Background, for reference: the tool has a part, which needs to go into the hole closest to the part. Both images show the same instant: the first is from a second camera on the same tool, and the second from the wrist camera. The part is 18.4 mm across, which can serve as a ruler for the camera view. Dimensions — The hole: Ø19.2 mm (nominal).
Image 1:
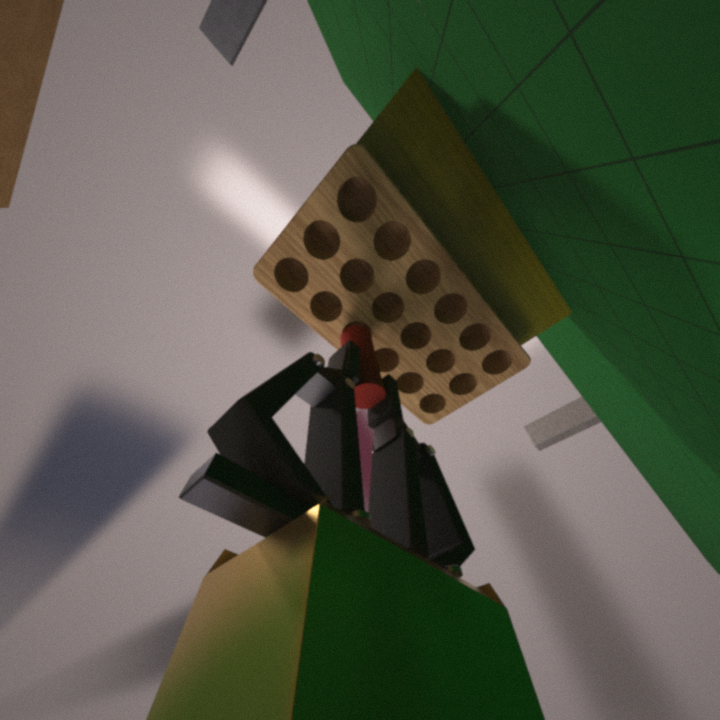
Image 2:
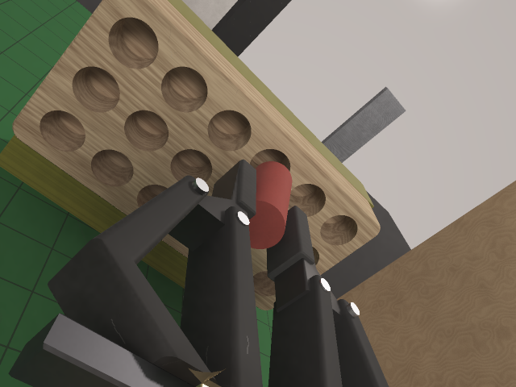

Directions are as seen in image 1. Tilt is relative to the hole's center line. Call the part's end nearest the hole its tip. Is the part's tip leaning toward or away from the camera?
It's leaning toward the camera.
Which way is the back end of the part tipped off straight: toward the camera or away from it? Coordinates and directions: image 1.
The back end is tipped away from the camera.
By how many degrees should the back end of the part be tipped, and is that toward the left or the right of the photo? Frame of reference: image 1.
10°, toward the left.
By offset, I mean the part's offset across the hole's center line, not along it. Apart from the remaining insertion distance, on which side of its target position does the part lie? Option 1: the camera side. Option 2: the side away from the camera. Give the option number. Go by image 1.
1
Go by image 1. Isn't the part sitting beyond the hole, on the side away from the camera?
No
